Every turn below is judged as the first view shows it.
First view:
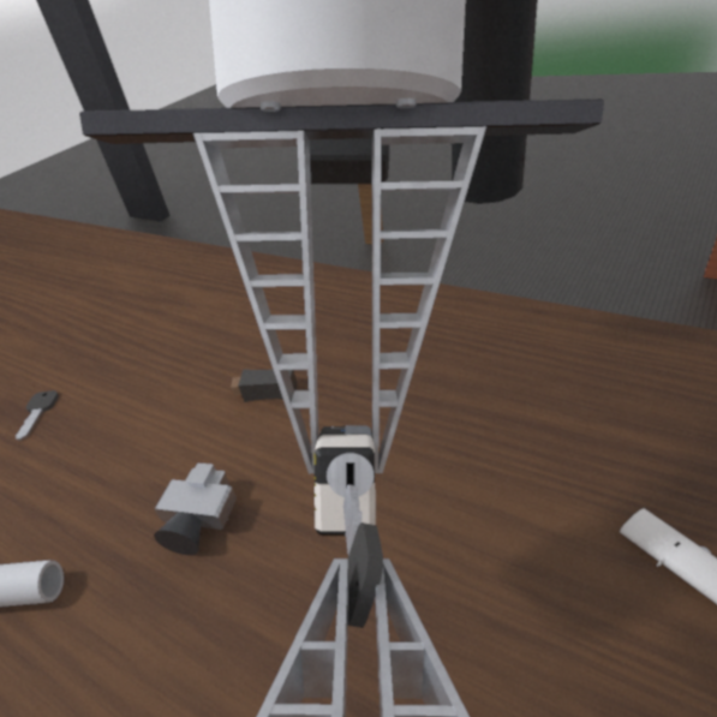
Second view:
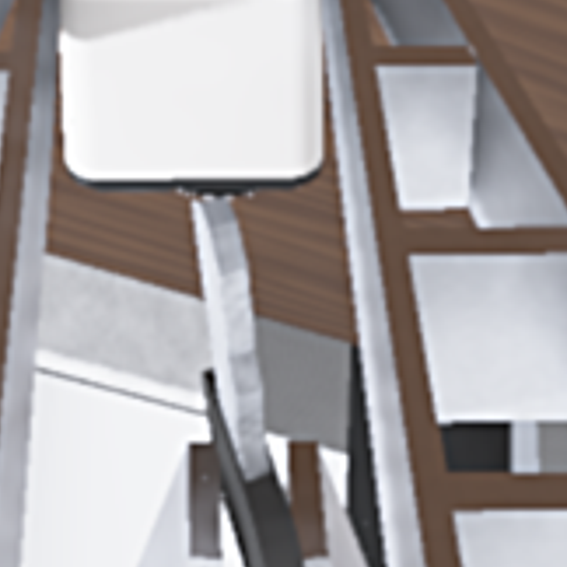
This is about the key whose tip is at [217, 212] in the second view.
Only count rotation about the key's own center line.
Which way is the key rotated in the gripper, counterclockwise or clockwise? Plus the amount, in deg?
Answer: 16° clockwise
